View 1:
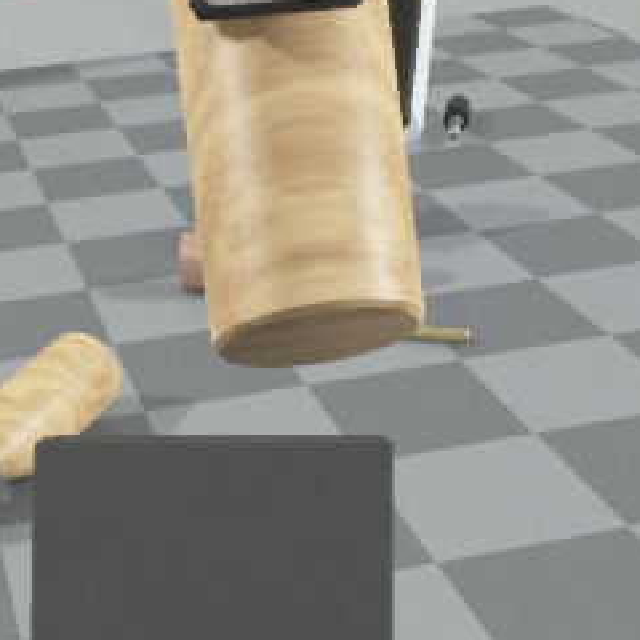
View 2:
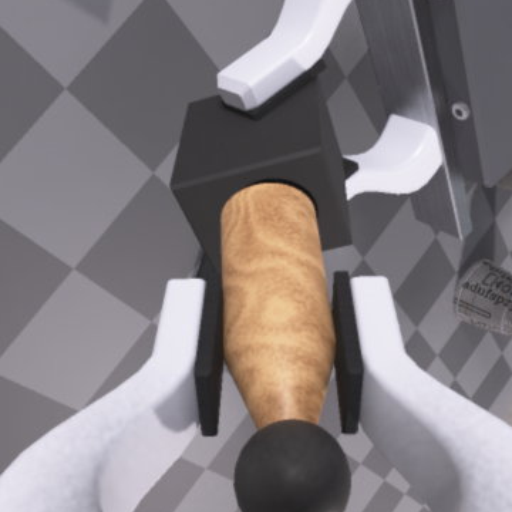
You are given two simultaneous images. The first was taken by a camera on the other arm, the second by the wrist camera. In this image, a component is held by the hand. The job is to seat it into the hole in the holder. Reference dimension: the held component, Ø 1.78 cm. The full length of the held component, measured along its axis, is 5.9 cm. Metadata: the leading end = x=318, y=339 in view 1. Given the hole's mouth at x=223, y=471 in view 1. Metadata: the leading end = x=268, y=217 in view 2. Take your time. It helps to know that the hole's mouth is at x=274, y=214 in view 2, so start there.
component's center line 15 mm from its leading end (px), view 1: x=296, y=162
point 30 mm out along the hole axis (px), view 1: x=226, y=125
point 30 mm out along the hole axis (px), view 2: x=272, y=321
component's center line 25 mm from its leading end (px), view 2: x=278, y=325
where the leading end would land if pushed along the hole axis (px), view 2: x=269, y=183
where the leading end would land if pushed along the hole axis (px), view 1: x=317, y=467
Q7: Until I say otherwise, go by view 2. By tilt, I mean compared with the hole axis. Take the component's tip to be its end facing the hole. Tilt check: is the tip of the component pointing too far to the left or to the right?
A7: left
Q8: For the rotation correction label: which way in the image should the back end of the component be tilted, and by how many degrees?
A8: Left, 5°
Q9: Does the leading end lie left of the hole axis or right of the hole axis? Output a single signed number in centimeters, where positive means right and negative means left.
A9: -0.13
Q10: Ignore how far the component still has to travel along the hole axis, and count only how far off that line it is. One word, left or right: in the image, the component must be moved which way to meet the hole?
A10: right
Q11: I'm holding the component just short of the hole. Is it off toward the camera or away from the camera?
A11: It's off toward the camera.
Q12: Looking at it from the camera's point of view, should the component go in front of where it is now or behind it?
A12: behind
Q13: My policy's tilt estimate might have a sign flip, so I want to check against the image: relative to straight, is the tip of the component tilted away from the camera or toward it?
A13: The tip is tilted toward the camera.
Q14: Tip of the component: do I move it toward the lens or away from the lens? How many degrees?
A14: Away from the lens, 6°
